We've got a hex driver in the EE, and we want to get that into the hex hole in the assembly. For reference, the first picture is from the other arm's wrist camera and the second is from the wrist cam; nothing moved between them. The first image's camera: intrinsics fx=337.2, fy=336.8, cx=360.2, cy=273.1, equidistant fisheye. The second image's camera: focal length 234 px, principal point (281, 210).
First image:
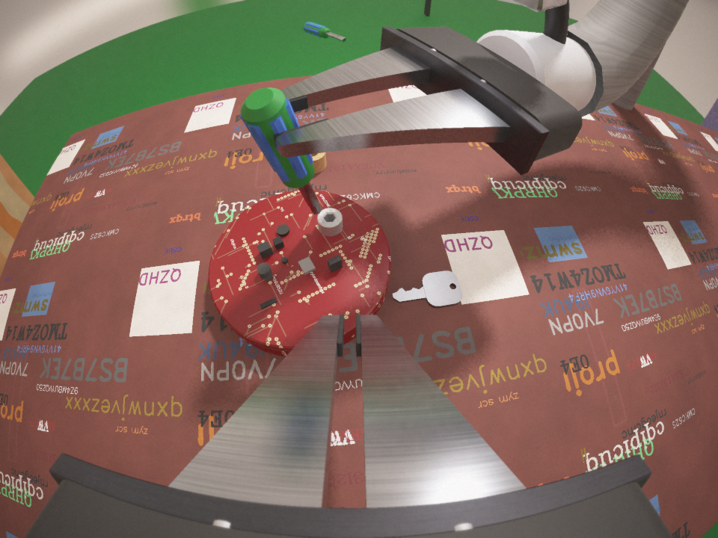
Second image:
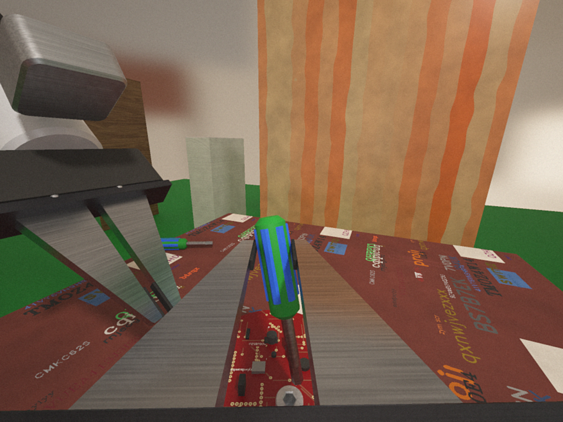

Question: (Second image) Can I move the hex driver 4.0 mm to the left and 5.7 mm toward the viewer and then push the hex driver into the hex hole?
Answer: No. Tilt the hex driver's back end 12° to the right and 12° toward the viewer, pivoting on its leading end. Then make that move, and guide it straight in.
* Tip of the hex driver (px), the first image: (316, 210)
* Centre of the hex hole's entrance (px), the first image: (329, 217)
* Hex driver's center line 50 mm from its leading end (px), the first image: (291, 161)
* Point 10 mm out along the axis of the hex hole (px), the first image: (328, 205)
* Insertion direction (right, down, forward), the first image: [-0.01, 0.50, 0.87]
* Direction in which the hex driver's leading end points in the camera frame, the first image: [0.10, 0.25, 0.96]
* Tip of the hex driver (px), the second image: (297, 381)
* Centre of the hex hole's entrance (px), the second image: (289, 398)
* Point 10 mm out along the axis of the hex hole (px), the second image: (289, 383)
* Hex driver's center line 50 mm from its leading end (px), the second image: (281, 291)
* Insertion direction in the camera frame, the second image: [-0.01, 0.96, 0.28]
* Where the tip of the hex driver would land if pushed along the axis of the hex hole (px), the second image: (297, 388)
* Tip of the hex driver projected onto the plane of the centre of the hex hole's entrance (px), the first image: (317, 215)

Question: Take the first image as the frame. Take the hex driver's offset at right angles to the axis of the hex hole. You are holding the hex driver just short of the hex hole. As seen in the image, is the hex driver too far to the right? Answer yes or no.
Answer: No
